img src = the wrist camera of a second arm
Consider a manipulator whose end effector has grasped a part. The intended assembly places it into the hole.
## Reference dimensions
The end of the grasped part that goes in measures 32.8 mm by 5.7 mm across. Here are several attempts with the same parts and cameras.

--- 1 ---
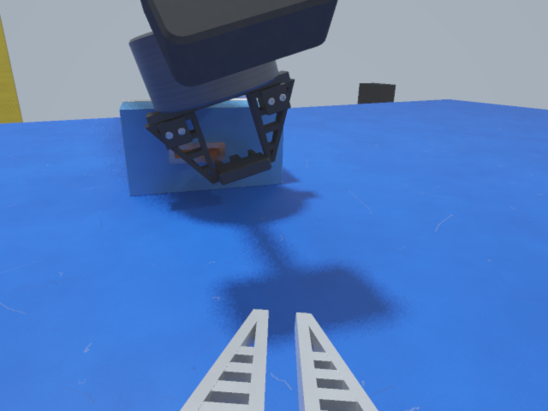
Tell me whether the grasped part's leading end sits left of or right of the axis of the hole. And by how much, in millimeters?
Right, 26.6 mm
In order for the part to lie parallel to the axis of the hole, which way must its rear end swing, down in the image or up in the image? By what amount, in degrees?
Up, 0.1°
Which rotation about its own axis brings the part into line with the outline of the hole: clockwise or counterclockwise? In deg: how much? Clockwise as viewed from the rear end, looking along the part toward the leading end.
Clockwise, 14.9°
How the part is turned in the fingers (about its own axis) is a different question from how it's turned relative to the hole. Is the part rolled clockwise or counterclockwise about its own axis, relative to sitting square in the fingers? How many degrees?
Clockwise, 1.8°
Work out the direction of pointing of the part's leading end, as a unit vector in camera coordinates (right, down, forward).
[-0.31, -0.34, 0.89]

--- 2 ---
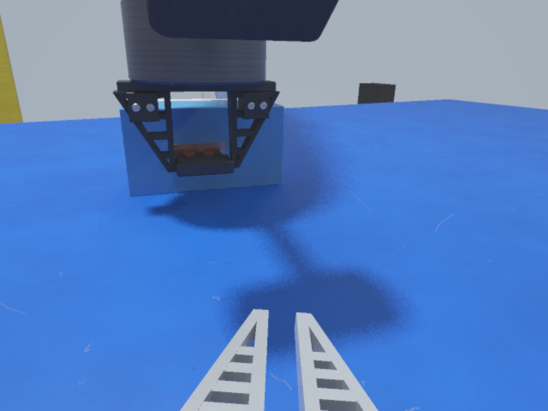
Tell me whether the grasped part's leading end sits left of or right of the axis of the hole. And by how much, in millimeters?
0.0 mm
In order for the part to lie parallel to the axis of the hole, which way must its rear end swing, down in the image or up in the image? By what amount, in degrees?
0.0°
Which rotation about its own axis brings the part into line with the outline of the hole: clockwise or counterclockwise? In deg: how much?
0.0°
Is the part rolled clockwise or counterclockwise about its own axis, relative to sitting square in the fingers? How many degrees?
0.0°
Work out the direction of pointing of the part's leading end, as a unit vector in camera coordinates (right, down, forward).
[-0.30, -0.34, 0.89]

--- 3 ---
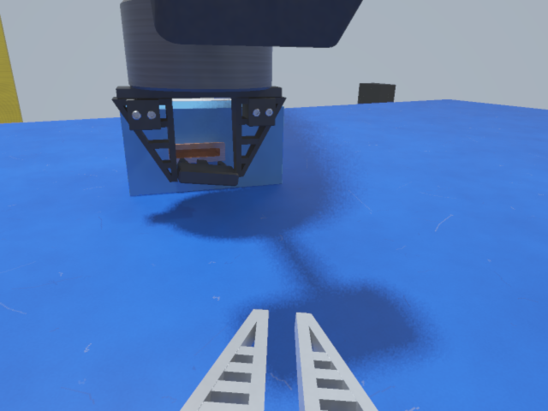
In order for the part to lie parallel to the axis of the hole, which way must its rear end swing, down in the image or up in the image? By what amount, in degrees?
Down, 0.2°
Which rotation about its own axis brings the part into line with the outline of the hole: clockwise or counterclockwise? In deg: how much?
Counterclockwise, 8.0°
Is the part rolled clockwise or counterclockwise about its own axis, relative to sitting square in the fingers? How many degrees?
Clockwise, 8.0°
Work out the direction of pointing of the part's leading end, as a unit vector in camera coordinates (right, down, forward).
[-0.31, -0.34, 0.89]

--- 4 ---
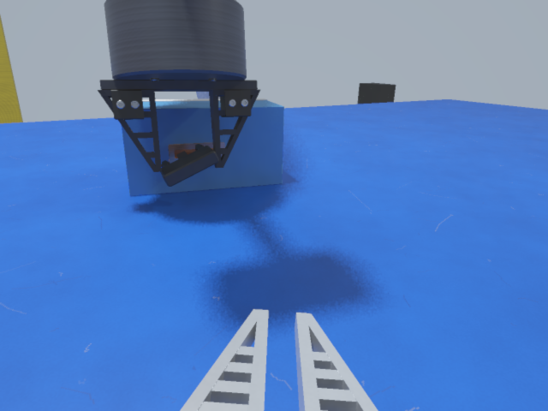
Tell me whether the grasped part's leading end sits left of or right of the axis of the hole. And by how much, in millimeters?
Left, 11.8 mm
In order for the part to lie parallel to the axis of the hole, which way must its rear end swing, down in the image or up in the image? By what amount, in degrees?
Down, 0.3°
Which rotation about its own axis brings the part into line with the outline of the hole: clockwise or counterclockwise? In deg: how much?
Clockwise, 23.3°
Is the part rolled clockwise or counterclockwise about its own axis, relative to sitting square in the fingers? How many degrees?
Counterclockwise, 23.4°
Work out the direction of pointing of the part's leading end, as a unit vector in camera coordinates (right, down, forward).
[-0.38, -0.33, 0.86]
